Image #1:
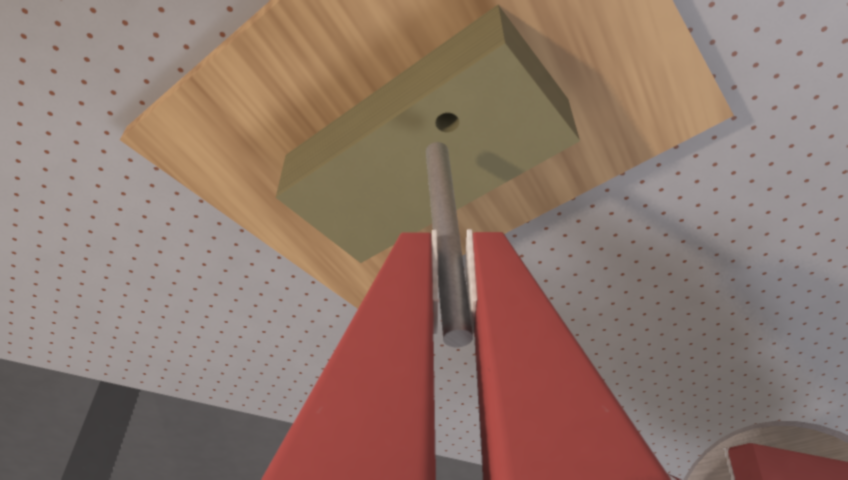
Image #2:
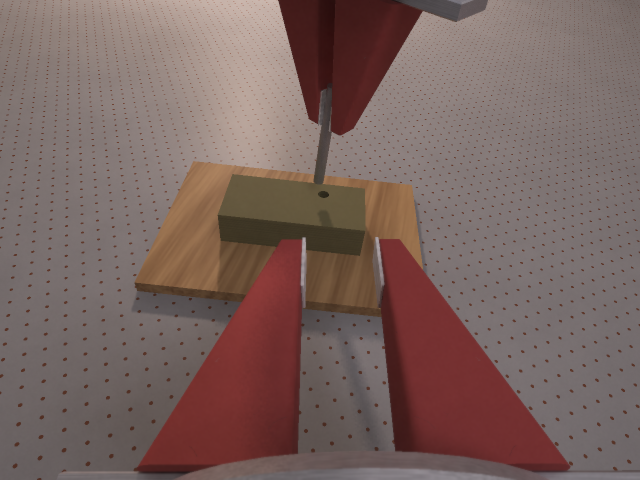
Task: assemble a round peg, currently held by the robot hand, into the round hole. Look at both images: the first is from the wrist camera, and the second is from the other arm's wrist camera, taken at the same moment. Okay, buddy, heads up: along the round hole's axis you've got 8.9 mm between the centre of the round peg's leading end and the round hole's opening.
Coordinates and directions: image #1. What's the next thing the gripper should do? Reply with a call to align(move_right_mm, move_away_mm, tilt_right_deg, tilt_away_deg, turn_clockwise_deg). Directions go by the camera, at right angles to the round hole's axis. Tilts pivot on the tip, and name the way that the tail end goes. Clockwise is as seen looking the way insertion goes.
align(2.9, -2.1, -3, 0, 0)
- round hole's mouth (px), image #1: (447, 122)
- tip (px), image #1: (437, 151)
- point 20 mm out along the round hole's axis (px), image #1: (449, 172)
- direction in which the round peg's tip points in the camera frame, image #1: [-0.05, -0.71, 0.70]
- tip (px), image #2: (318, 181)
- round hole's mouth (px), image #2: (323, 194)
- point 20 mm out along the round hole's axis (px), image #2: (326, 165)
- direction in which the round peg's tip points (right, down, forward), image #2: [-0.12, 0.68, 0.72]
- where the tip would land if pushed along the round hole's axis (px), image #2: (317, 193)
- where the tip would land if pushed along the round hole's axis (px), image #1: (436, 129)
